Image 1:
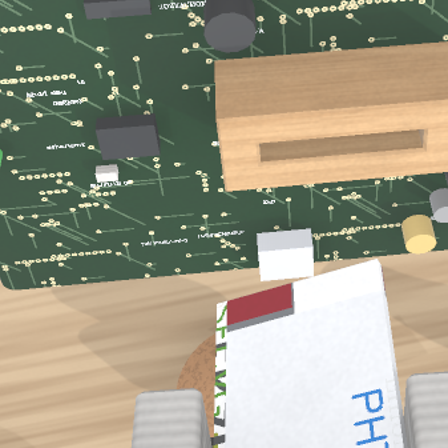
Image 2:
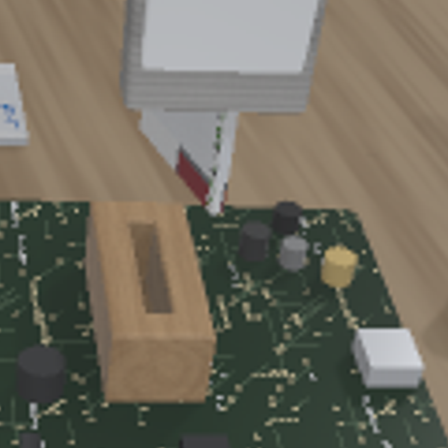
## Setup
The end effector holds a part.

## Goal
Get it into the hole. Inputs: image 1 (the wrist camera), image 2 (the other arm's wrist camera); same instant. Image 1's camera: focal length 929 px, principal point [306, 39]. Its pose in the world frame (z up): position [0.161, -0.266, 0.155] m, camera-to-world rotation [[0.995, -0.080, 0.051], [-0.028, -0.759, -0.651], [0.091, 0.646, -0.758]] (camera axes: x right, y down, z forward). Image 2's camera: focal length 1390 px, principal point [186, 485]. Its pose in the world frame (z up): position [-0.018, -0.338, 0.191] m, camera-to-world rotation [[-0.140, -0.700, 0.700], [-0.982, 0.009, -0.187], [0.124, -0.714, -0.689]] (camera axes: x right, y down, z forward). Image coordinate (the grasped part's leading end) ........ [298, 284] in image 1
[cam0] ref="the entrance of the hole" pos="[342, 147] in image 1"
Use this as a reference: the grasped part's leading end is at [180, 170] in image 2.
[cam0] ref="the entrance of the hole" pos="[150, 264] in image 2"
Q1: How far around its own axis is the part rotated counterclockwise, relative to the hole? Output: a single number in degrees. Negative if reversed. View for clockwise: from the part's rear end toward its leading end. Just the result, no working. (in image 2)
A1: +19
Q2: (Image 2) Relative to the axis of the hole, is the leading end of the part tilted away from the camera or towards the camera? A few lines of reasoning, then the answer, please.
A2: If it were straight, the part would be seen about 59° from end-on
It's seen about 57° from end-on
Its rear end leans 59 - 57 = 2° towards the camera, so its leading end points away from the camera
Answer: away
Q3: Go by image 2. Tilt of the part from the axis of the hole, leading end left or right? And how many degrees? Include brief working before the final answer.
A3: Leading end at [180, 170]
10 mm back along its center line: [187, 112]
If it were straight, that would be at [188, 111]
The difference has a component of 1.1 px left
At about 6.78 px/mm, that's 1.1 / 6.78 = 0.2 mm
Its rear end leans asin(0.2 / 10) = 1° that way, so its leading end points right
Answer: 1 degree right
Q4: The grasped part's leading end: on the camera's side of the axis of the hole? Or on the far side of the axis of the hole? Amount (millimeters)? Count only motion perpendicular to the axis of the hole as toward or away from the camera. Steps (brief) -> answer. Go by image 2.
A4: Image 2: leading end at [180, 170], hole at [150, 264]
Image 1: leading end at [298, 284], hole at [342, 147]
Let g be the gap along the axis, d the offset away from image 2's camera, and s the offset to the right in image 2
s ≈ 2.8 mm
In image 2 it looks 14.7 mm out along the axis: 0.82 g + 0.57 d = 14.7
In image 1 it looks -9.2 mm across the axis (right is positive): 0.95 d - 0.31 s = -9.2
Solving: g = 24.0 mm, d = -8.8 mm
Answer: 8.8 mm to the camera's side
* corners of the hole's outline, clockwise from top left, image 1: [259, 145], [424, 131], [423, 150], [261, 164]
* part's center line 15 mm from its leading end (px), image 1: [304, 383]
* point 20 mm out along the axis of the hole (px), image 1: [359, 250]
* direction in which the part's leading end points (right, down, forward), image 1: [-0.05, -0.63, 0.77]
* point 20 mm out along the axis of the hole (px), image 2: [163, 161]
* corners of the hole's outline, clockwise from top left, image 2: [128, 220], [153, 220], [173, 312], [146, 311]
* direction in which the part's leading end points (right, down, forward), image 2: [-0.11, 0.69, 0.72]
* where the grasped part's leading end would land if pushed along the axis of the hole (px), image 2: [162, 297]
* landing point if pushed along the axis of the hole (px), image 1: [285, 156]
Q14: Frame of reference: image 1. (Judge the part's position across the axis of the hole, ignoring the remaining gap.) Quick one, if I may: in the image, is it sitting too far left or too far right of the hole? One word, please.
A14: left
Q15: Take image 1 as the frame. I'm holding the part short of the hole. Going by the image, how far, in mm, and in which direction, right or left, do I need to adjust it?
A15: 9.2 mm, right
